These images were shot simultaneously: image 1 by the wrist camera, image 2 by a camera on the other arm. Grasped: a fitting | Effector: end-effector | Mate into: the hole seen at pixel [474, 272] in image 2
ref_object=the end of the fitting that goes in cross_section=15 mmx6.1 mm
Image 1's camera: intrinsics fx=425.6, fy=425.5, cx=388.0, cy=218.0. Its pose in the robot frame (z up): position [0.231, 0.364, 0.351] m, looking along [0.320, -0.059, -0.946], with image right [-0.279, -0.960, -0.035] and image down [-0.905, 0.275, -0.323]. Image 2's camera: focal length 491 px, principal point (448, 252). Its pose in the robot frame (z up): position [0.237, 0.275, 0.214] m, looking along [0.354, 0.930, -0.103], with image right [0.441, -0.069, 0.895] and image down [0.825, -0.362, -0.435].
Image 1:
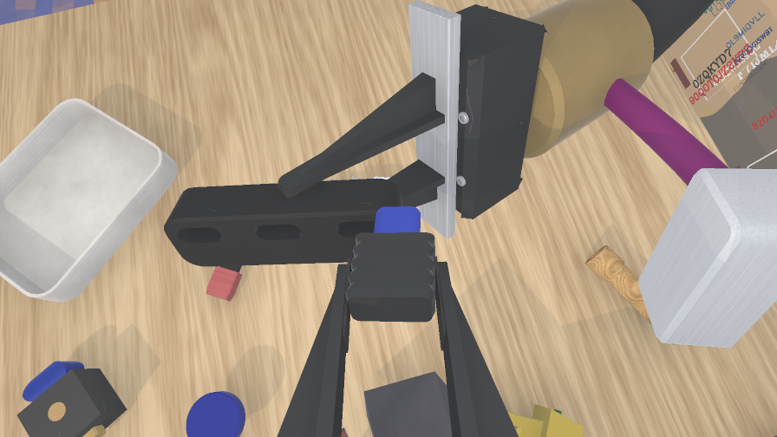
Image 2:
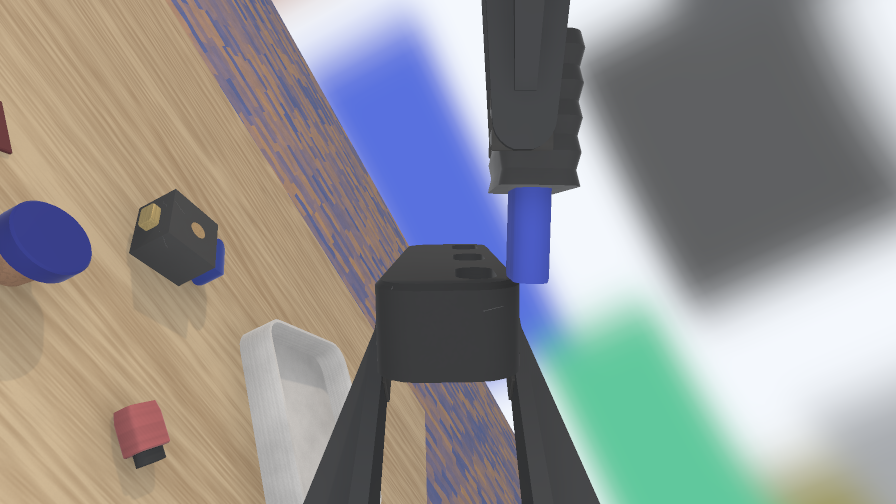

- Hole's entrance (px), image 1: (360, 229)
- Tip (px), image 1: (398, 212)
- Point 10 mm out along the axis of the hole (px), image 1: (358, 250)
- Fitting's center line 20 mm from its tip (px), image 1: (394, 257)
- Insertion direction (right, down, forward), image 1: [0.03, -0.72, 0.70]
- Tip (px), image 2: (526, 279)
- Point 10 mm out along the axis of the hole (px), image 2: (474, 223)
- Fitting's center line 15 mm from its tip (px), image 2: (528, 193)
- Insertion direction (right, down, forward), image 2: [0.01, 1.00, 0.10]
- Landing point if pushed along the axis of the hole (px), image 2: (526, 282)
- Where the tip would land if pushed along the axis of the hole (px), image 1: (398, 211)
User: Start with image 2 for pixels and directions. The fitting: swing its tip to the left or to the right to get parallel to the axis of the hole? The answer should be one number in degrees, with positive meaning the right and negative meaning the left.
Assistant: 2
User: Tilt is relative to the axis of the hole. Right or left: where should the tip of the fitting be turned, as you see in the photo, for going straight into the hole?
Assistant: right
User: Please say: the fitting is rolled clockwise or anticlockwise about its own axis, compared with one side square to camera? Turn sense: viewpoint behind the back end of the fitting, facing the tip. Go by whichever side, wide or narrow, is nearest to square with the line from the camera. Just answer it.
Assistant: Anticlockwise
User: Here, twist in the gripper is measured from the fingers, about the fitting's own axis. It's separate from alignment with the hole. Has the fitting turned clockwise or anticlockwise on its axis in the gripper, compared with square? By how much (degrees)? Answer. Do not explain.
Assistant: 4° anticlockwise
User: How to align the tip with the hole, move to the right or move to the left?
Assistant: Left
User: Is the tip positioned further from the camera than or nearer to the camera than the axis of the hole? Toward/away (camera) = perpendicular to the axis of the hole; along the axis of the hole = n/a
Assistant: Nearer
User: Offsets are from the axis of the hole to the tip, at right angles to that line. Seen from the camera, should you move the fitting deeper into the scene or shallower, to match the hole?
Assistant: Deeper
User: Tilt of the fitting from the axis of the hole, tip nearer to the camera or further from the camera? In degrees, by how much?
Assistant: 2° nearer
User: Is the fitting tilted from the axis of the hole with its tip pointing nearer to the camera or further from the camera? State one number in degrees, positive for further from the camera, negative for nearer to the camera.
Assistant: -2
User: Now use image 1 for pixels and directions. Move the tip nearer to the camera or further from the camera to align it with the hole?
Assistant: Further
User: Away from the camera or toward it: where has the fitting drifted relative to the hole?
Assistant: Toward it
